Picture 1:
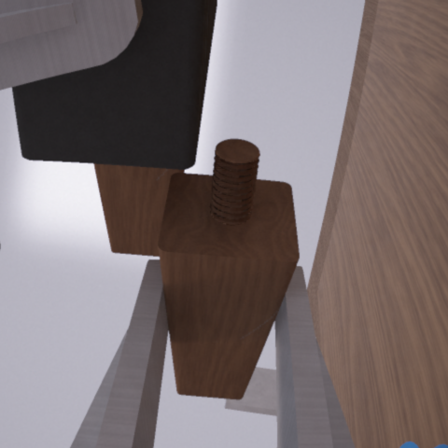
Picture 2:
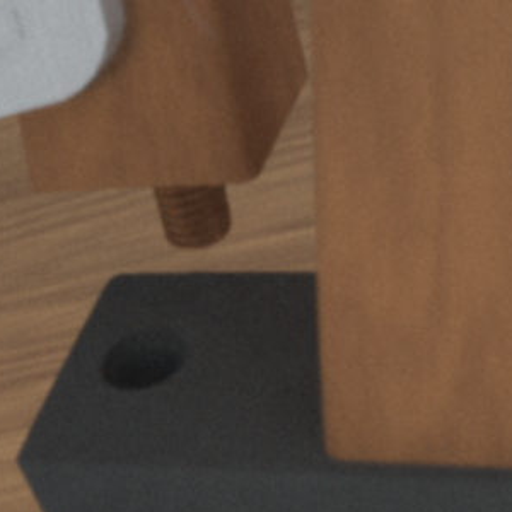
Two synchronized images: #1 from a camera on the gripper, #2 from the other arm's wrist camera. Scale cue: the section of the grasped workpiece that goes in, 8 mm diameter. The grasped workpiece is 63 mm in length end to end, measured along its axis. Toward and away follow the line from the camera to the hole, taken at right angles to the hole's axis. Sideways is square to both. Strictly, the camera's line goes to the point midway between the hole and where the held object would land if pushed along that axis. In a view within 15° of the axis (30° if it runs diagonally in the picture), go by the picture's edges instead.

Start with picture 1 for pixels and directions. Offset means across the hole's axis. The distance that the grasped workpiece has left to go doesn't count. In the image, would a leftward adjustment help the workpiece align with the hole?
Yes
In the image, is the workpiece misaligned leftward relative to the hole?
No
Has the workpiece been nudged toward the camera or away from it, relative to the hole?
Toward it
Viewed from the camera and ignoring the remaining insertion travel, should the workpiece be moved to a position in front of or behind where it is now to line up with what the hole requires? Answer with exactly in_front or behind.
behind
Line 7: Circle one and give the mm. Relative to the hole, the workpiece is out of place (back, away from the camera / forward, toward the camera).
Forward, toward the camera, 2.3 mm
